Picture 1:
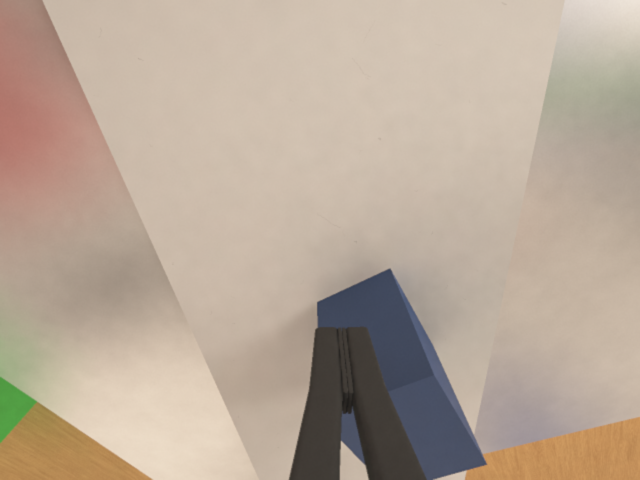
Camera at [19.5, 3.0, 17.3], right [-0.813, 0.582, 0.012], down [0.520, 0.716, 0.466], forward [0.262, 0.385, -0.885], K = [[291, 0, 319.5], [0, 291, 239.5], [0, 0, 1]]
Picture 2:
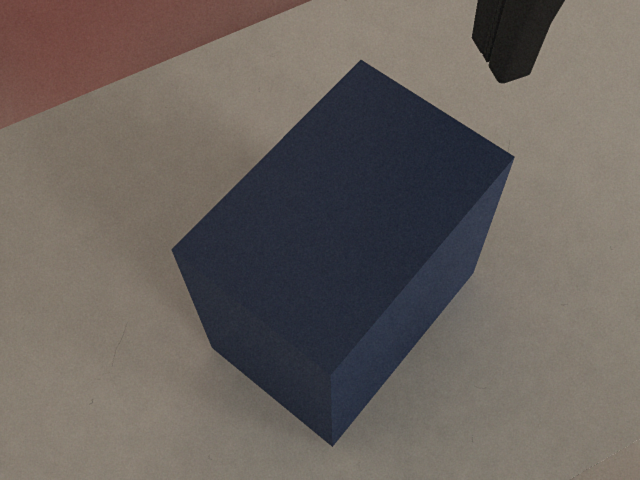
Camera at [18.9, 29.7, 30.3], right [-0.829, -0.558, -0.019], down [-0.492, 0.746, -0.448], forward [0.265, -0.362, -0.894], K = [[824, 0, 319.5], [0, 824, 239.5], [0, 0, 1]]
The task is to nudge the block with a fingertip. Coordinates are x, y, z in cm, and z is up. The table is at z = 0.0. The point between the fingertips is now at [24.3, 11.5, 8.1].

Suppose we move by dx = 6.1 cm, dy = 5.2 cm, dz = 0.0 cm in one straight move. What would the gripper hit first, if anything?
The block
